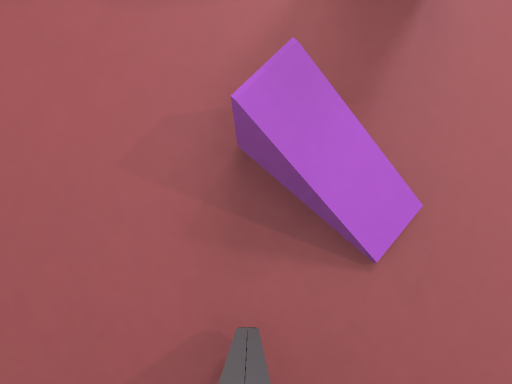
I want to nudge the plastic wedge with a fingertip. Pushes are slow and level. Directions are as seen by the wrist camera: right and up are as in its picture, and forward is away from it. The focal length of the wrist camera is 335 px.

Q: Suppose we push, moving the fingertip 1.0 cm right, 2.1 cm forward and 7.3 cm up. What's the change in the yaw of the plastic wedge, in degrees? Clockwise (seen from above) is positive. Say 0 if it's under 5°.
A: 25
